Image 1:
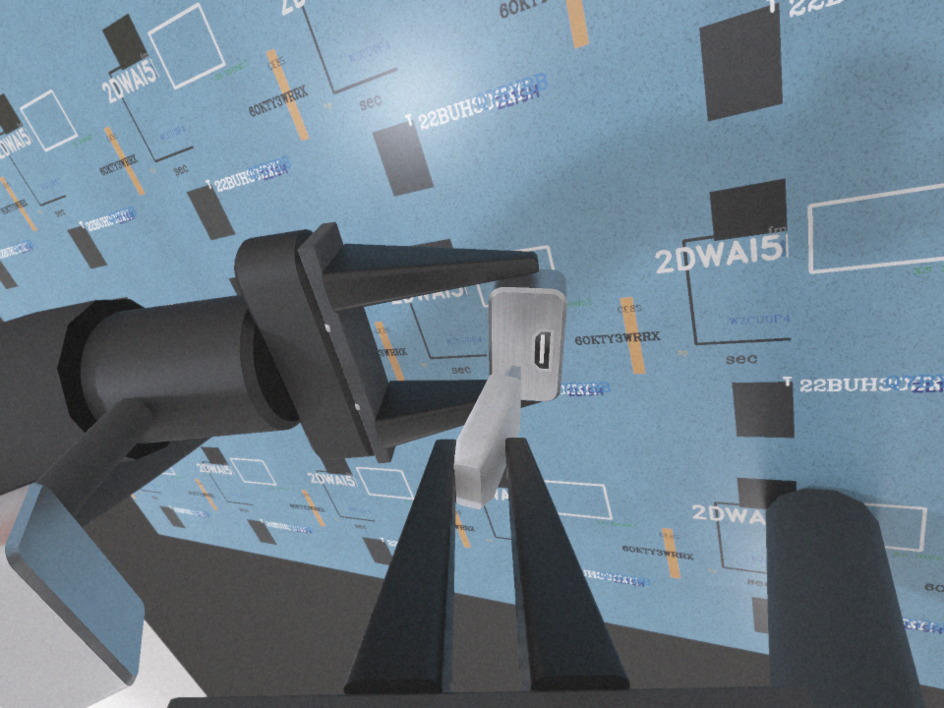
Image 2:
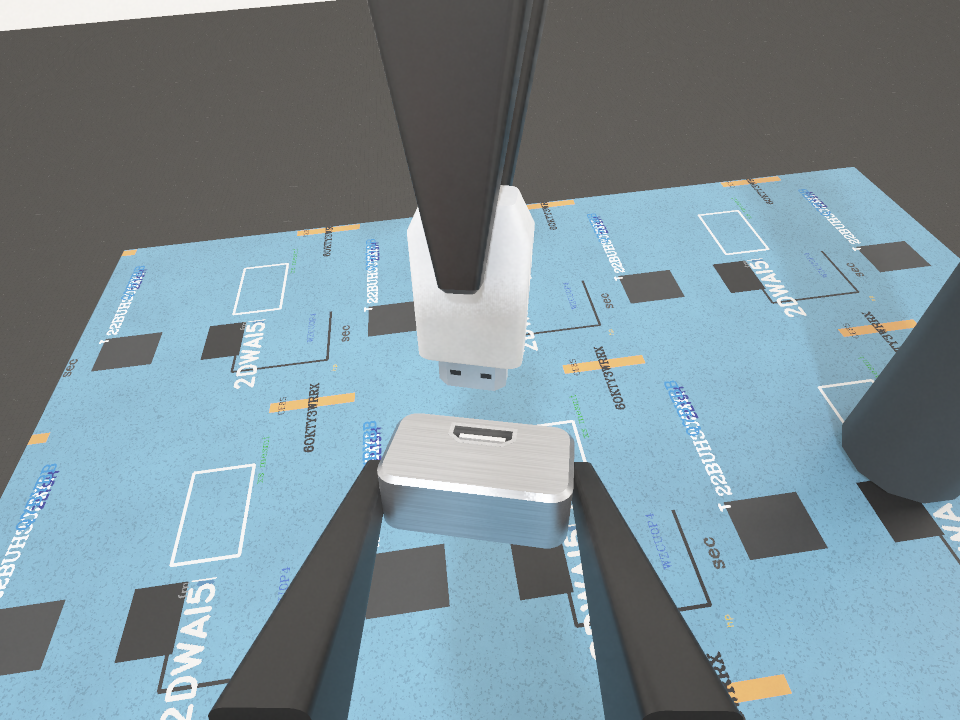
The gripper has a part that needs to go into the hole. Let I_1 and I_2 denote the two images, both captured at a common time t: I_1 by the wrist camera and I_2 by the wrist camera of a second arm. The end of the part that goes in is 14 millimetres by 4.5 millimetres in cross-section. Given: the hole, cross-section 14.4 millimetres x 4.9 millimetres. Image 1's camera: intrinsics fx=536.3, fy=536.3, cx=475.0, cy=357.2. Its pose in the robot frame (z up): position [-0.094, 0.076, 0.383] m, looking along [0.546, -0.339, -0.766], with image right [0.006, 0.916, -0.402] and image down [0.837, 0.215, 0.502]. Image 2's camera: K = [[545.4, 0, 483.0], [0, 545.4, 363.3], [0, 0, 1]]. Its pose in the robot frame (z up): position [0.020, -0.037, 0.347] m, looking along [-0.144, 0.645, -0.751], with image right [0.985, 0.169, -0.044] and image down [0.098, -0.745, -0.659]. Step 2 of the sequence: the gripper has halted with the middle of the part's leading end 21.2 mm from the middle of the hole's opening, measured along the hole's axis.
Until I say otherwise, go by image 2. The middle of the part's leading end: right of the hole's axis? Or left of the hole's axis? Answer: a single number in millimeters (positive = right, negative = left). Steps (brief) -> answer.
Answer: Tip at (472, 381), hole at (482, 435)
Gap along the axis ≈ 21.2 mm
Pushed straight in, it lands at (473, 456)
Its miss has a component of 9.0 px left
Scale that way ≈ 4.23 px/mm
Offset = 9.0 / 4.23 = 2.1 mm
Final answer: -2.1
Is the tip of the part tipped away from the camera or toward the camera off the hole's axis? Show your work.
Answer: Tip at (472, 381)
20 mm back along its center line: (472, 305)
If it were straight, that would be at (472, 294)
The difference has a component of 9.0 px toward the camera
At about 2.4 px/mm, that's 9.0 / 2.4 = 3.8 mm
Its rear end leans asin(3.8 / 20) = 11° that way, so its tip points away from the camera
Final answer: Away
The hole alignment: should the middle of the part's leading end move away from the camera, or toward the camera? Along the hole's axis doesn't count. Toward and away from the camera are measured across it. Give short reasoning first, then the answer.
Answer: Image 2: tip at (472, 381), hole at (482, 435)
Image 1: tip at (513, 384), hole at (542, 350)
Let g be the gap along the axis, d the offset away from image 2's camera, and s the offset to the right in image 2
s ≈ -2.1 mm
In image 2 it looks 11.1 mm out along the axis: 0.76 g + 0.65 d + 0.01 s = 11.1
In image 1 it looks -7.9 mm across the axis (right is positive): 0.98 d + 0.18 s = -7.9
Solving: g = 21.2 mm, d = -7.7 mm
Final answer: Away
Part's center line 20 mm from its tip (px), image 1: (494, 427)
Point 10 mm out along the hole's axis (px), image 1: (541, 367)
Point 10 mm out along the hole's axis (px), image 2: (482, 402)
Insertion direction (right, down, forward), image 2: [0.00, 0.84, 0.55]
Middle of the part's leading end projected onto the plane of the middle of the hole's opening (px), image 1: (518, 347)
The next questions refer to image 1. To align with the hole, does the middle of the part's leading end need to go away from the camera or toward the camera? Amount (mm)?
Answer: 0.4 mm away
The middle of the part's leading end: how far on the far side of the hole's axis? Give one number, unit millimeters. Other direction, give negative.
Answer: -0.4
